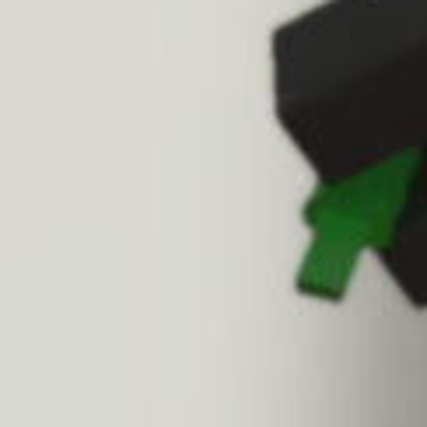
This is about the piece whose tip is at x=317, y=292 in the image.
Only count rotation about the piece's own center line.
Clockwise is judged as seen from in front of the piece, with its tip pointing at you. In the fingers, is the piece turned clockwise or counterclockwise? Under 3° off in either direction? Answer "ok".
Clockwise
